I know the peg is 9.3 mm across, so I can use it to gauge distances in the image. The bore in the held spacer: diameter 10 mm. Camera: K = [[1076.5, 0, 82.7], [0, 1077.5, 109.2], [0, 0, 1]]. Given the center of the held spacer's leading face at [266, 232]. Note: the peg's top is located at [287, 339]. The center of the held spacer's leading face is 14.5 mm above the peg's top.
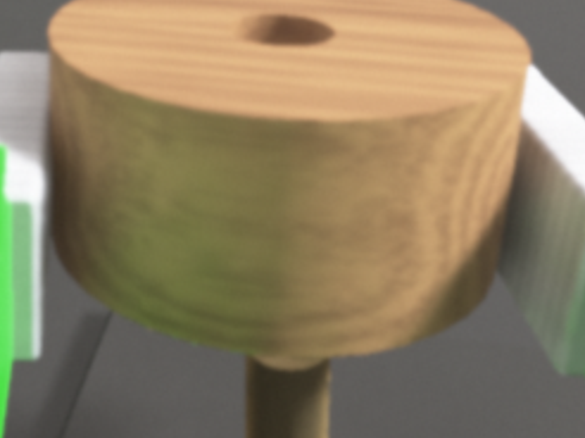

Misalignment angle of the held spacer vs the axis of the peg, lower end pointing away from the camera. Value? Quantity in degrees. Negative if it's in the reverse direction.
-8
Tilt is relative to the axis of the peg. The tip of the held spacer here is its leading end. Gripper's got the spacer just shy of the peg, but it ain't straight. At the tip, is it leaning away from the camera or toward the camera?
Toward
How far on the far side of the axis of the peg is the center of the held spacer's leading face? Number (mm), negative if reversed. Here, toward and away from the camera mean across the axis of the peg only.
-0.5
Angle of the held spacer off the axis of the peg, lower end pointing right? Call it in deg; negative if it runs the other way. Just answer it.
-3
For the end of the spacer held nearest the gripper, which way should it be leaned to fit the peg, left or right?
left
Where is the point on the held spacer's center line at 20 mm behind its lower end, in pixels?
[280, 46]
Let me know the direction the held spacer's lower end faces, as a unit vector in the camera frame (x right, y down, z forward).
[0.00, 0.93, 0.38]
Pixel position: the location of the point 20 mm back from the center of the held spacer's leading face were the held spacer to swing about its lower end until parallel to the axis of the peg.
[268, 56]
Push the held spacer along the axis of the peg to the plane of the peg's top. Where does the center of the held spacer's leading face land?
[265, 341]
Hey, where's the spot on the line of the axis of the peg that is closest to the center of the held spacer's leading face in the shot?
[290, 230]
